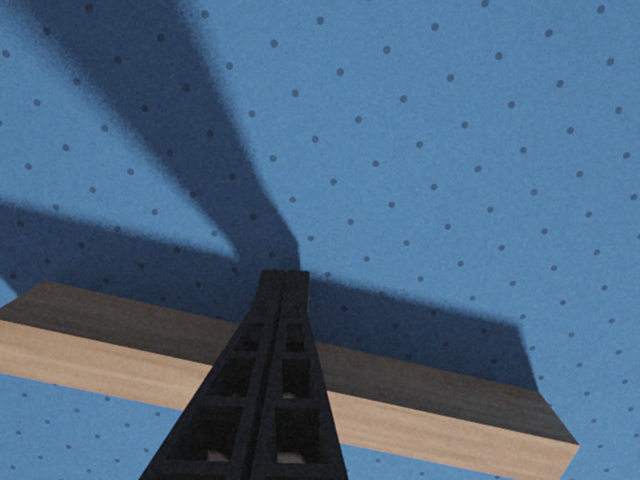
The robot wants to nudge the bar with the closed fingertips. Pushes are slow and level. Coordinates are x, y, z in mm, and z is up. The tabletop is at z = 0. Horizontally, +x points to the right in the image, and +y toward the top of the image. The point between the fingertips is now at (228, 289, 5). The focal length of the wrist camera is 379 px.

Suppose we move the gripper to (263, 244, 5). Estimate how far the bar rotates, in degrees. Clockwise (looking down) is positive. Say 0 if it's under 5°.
10

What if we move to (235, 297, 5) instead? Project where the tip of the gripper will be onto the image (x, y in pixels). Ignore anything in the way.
(308, 264)

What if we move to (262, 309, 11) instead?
(402, 236)

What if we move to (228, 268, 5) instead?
(287, 344)

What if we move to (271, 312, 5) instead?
(429, 219)

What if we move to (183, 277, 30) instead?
(108, 372)

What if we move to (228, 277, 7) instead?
(286, 326)
